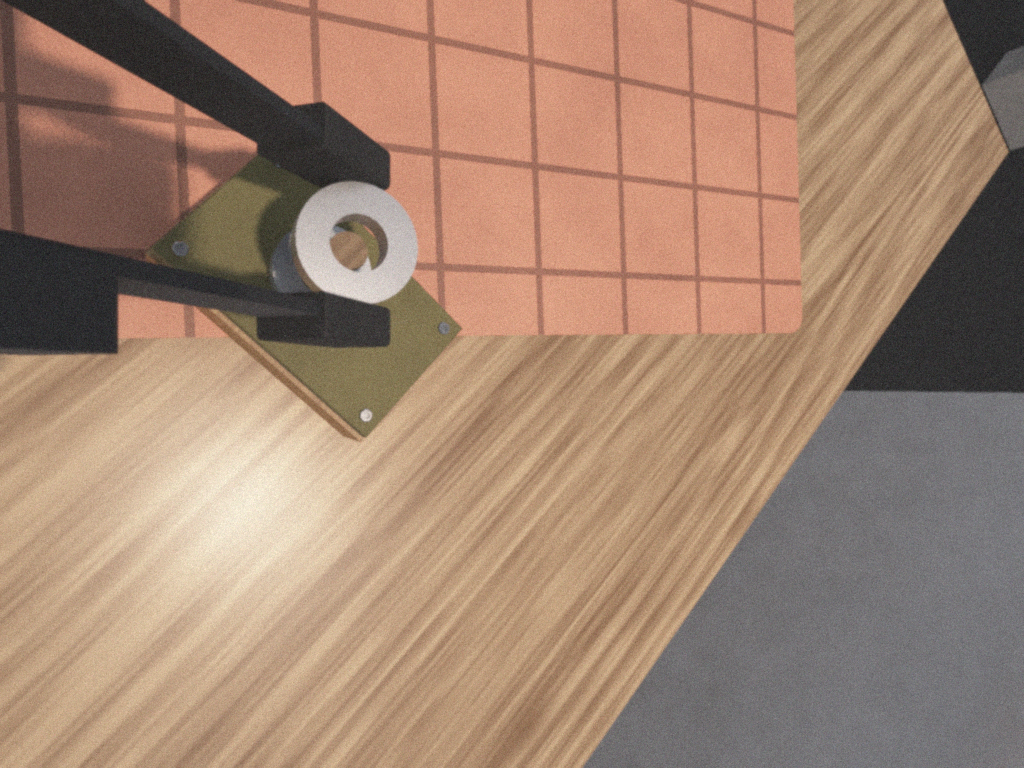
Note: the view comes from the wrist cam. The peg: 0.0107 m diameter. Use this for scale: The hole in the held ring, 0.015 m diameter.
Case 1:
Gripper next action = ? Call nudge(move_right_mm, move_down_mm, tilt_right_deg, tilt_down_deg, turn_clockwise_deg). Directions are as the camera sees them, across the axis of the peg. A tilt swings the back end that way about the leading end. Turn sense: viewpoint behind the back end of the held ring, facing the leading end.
nudge(0.1, -0.3, 0, 0, 0)
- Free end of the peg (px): (348, 251)
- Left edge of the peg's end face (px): (328, 249)
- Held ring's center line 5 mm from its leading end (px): (356, 245)
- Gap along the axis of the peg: 4 mm
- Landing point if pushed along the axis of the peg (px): (348, 252)
